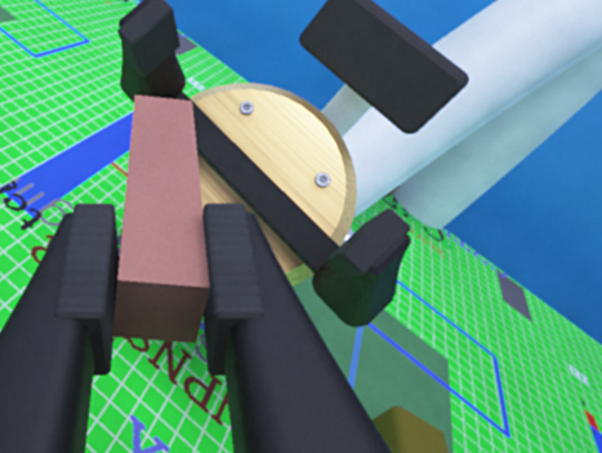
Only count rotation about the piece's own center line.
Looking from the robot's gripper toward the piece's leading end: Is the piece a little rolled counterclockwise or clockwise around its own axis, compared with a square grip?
clockwise
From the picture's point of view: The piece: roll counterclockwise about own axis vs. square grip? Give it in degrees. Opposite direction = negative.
-7
